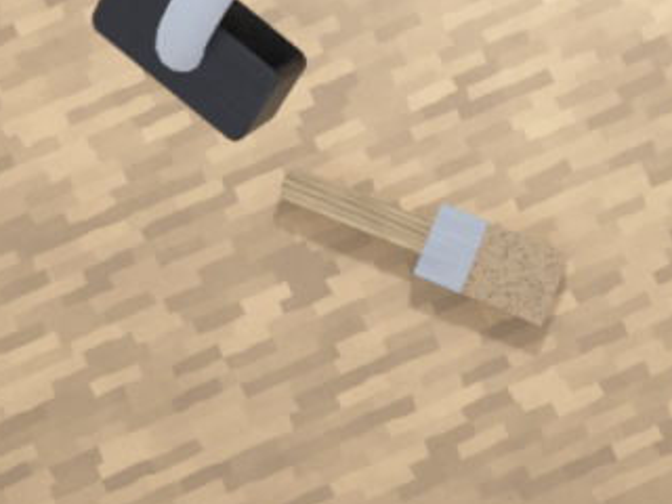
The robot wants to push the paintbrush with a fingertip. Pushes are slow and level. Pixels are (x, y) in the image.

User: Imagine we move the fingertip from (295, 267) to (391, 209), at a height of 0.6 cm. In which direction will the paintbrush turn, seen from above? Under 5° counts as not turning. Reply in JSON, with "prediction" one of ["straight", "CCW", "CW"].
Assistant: {"prediction": "CW"}
